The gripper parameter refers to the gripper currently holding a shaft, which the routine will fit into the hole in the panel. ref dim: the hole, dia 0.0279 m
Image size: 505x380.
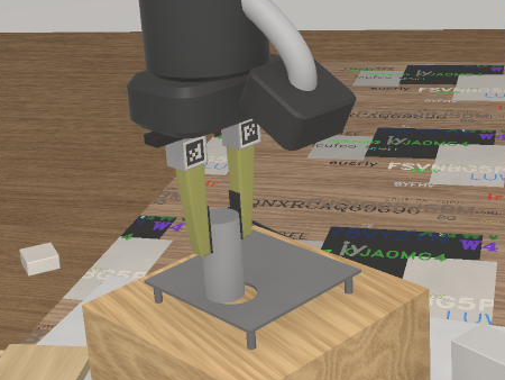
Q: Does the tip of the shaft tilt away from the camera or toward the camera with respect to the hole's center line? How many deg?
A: 0°
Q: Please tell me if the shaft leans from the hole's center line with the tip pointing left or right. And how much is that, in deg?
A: 0°
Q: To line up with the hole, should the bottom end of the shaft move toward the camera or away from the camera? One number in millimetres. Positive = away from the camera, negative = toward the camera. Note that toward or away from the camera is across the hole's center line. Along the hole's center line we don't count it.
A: 3.4
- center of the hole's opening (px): [233, 292]
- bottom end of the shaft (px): [225, 293]
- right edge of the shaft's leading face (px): [244, 291]
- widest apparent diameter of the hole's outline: 48 px
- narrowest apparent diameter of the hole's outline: 23 px
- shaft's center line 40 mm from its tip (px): [220, 229]
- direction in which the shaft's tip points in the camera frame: [0.08, 0.95, 0.29]
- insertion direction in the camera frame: [0.08, 0.95, 0.29]
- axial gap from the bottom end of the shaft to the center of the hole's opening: 1.6 mm
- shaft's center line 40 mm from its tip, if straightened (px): [220, 229]
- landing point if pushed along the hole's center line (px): [225, 296]
